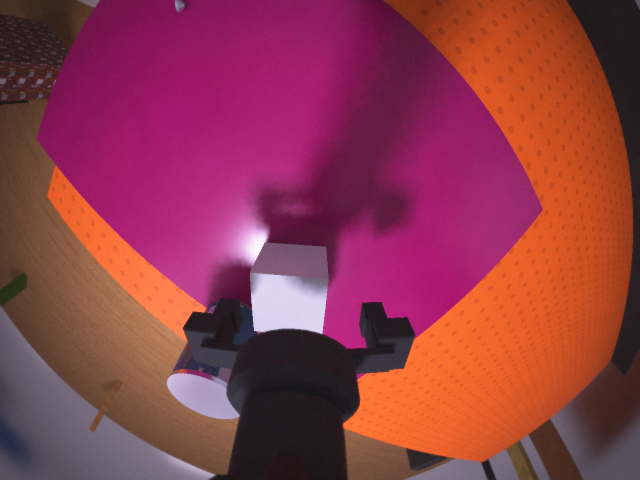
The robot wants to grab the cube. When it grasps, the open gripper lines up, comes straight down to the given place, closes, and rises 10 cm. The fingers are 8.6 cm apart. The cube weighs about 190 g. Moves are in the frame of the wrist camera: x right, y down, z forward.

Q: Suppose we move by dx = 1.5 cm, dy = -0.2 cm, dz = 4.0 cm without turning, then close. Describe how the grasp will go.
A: A finger hits the cube on the way in.

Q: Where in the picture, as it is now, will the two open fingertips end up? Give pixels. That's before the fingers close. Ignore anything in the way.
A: [271, 296] and [370, 297]

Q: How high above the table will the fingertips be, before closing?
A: 4.3 cm

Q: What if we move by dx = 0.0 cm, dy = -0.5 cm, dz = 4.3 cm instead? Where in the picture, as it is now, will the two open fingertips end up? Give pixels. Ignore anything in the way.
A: [255, 292] and [352, 294]

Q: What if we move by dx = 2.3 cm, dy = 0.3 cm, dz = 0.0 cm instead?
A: [272, 315] and [390, 315]

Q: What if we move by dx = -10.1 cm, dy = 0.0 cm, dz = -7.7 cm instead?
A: [67, 321] and [168, 350]

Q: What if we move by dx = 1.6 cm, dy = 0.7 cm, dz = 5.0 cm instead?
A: [274, 303] and [368, 304]
